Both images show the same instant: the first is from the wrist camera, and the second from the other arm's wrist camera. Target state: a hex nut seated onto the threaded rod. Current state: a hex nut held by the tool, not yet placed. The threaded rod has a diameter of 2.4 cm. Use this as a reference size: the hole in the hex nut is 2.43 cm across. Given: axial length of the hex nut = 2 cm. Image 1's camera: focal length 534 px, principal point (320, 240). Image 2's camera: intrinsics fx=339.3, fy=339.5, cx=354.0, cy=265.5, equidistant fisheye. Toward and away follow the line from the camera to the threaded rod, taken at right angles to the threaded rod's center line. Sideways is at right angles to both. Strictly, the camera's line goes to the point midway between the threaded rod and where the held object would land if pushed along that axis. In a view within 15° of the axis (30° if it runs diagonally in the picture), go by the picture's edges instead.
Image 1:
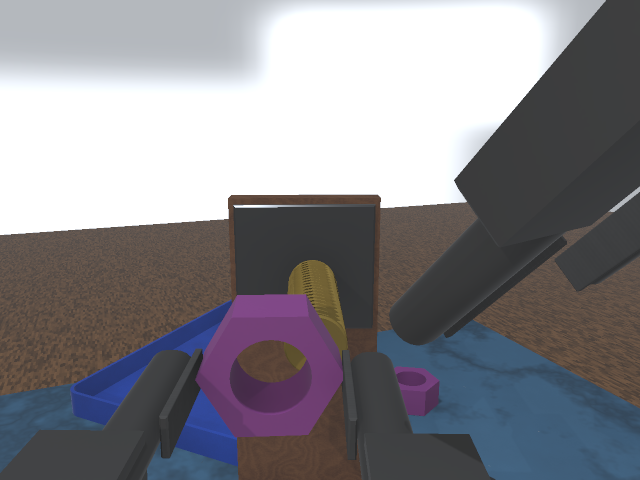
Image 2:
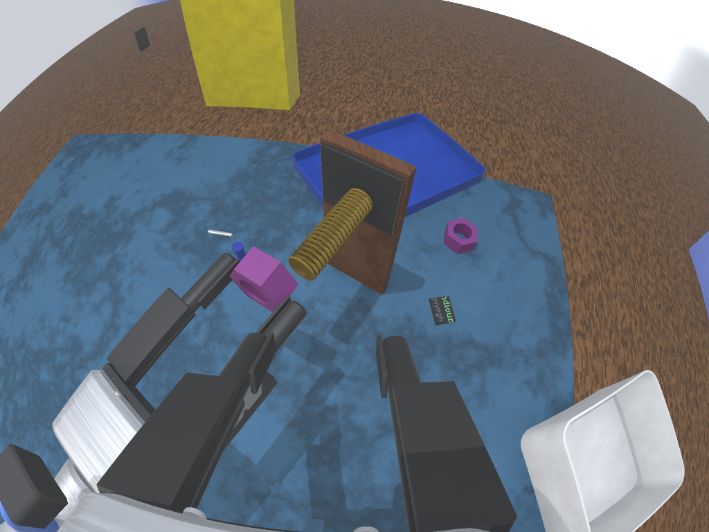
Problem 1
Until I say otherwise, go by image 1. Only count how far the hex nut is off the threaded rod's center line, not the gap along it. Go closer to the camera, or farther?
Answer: Farther.
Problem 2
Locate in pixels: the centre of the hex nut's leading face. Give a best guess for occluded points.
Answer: (272, 349)
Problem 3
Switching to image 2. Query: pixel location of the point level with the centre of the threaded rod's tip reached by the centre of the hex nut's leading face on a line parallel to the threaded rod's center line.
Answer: (283, 255)
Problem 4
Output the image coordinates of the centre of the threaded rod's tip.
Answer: (301, 269)
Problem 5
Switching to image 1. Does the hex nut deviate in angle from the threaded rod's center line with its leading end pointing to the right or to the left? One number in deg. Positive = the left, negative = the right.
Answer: 2
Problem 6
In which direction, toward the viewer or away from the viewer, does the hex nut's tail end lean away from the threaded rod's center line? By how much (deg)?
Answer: 0°
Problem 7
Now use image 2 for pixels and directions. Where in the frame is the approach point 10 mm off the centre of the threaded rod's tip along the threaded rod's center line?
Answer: (292, 280)
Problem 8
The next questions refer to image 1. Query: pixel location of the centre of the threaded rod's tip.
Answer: (315, 346)
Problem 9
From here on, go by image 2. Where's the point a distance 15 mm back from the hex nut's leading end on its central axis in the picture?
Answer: (258, 285)
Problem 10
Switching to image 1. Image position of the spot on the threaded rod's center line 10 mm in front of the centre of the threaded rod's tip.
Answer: (316, 358)
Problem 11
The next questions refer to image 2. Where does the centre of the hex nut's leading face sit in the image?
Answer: (271, 269)
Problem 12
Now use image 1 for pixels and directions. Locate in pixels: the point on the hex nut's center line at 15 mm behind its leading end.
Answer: (271, 369)
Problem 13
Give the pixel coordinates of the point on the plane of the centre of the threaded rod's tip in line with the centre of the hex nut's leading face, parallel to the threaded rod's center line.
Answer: (274, 334)
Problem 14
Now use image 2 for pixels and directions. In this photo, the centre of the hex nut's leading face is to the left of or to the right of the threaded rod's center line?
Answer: Left
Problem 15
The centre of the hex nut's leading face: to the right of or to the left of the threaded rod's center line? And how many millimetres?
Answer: Left, 15.4 mm
